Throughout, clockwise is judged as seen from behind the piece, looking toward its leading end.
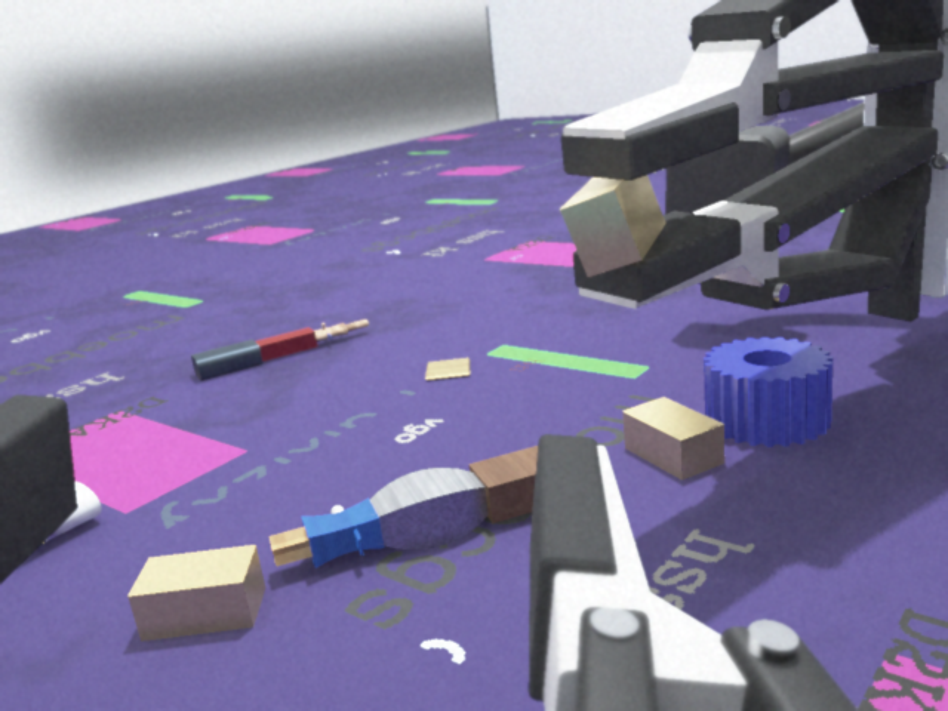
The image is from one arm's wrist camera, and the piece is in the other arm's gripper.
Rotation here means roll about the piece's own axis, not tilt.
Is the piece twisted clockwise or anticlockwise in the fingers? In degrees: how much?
17.4 deg clockwise
